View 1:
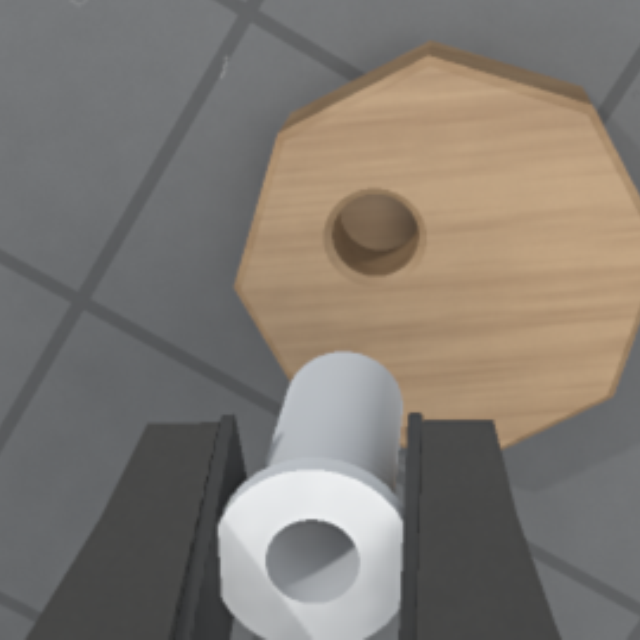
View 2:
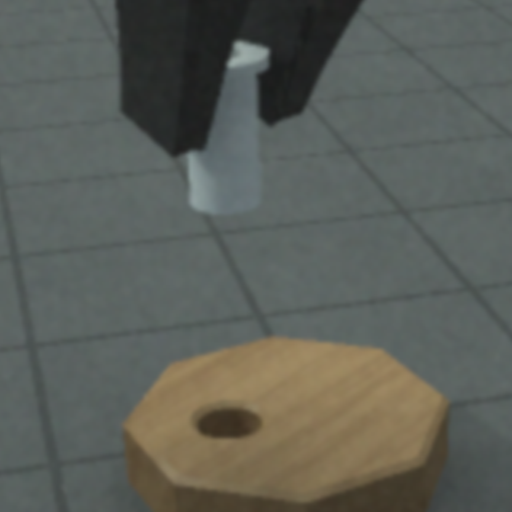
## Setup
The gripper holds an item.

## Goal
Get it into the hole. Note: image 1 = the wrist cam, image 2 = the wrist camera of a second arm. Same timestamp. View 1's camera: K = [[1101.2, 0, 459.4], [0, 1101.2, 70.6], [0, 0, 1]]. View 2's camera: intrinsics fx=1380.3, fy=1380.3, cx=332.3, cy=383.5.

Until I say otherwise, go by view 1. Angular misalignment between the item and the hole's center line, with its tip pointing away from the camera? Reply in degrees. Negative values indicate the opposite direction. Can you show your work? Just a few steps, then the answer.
If it were straight, the item would be seen about 29° from end-on
It's seen about 29° from end-on
Its rear end leans 29 - 29 = 0°
Answer: 0
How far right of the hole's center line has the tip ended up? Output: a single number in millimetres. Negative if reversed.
0.5
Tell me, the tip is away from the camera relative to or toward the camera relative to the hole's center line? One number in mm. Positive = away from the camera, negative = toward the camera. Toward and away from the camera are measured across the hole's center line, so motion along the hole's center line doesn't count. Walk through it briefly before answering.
View 1: tip at [344, 406], hole at [375, 238]
View 2: tip at [226, 201], hole at [229, 418]
Let g be the gap along the axis, d the offset away from view 1's camera, and s the offset to the right in view 1
s ≈ 0.5 mm
In view 1 it looks 18.7 mm out along the axis: 0.35 g + 0.94 d = 18.7
In view 2 it looks 40.0 mm out along the axis: 0.87 g - 0.43 d + 0.25 s = 40.0
Solving: g = 47.0 mm, d = 2.4 mm
Answer: 2.4
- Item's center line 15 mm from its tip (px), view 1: [328, 482]
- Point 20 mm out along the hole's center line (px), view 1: [364, 289]
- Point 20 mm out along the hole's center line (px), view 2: [224, 329]
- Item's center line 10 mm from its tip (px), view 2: [223, 149]
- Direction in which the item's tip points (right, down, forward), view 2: [0.01, 0.88, 0.48]
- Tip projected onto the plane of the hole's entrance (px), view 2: [237, 423]
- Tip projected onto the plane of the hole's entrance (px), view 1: [375, 253]
